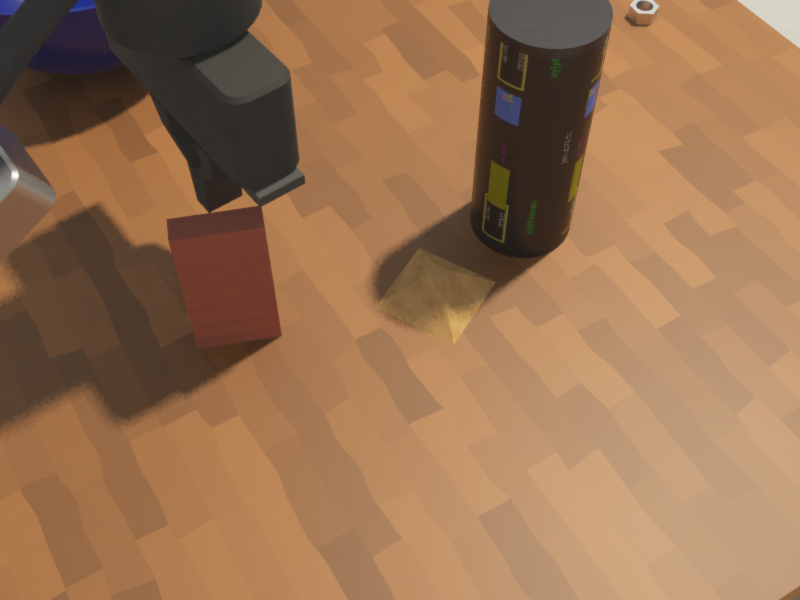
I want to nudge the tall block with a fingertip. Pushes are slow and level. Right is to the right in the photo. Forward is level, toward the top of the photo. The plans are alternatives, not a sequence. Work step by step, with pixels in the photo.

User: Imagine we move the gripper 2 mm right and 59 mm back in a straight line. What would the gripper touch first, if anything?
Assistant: Path of the gripper's tip: [220, 197] to [209, 292]
Height above the table: 36 mm to 36 mm
After 24 mm, a finger hits the tall block at [209, 213].
Answer: The tall block

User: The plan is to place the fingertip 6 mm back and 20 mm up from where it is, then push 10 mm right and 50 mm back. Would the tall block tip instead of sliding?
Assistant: Center of mass: [228, 281]
Path: [212, 178] to [222, 260]
The push is 56 mm up, and the edge of the base is 6 mm past the center of mass.
Tipping takes table friction over about 0.1, and most tables have more.
Answer: Yes.
